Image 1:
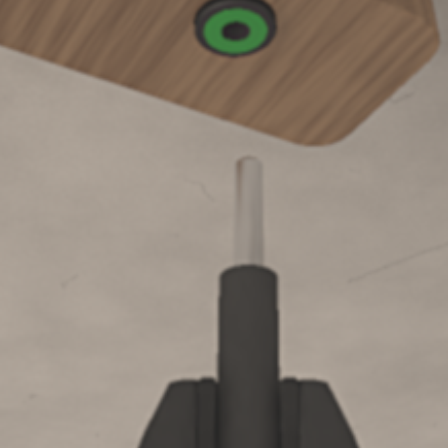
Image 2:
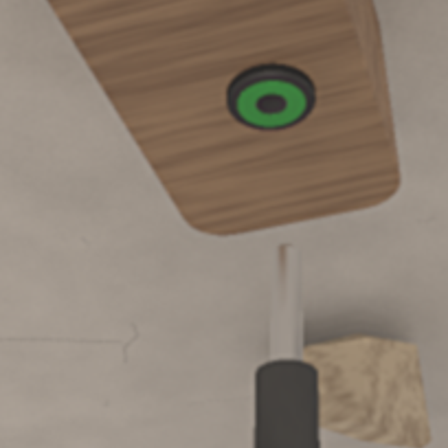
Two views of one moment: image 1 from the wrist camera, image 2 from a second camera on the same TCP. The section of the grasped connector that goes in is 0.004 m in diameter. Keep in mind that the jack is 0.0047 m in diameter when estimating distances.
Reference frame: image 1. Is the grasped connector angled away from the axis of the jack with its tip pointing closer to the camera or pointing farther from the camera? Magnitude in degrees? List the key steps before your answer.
If it were straight, the grasped connector would be seen about 55° from end-on
It's seen about 56° from end-on
Its rear end leans 56 - 55 = 1° farther from the camera, so its tip points closer to the camera
Answer: 1 degree closer
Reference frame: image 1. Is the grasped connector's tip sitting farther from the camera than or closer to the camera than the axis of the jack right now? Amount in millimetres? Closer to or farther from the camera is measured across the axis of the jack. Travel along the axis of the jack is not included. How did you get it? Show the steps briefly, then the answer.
Image 1: tip at (248, 162), jack at (235, 31)
Image 2: tip at (286, 250), jack at (271, 104)
Let g be the gap along the axis, d the offset away from image 1's camera, and s the offset to the right in image 1
s ≈ 1.0 mm
In image 1 it looks 18.0 mm out along the axis: 0.73 g + 0.68 d = 18.0
In image 2 it looks 0.8 mm across the axis (right is positive): -0.7 d + 0.72 s = 0.8
Solving: g = 24.8 mm, d = -0.1 mm
Answer: 0.1 mm closer
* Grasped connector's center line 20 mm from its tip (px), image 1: (248, 292)
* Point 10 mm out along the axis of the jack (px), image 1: (237, 81)
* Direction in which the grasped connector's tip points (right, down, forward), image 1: [0.00, -0.83, 0.56]
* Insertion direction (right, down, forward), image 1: [-0.04, -0.81, 0.58]
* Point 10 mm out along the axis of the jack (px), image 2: (274, 159)
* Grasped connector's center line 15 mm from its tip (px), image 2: (286, 352)
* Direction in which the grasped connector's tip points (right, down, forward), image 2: [0.00, -0.83, 0.56]
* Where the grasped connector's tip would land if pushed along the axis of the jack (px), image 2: (277, 106)
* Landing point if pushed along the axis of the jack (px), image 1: (242, 30)
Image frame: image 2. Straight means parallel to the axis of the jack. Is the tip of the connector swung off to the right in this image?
Yes.
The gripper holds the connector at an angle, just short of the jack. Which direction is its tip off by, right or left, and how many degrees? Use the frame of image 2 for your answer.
Right, 3 degrees
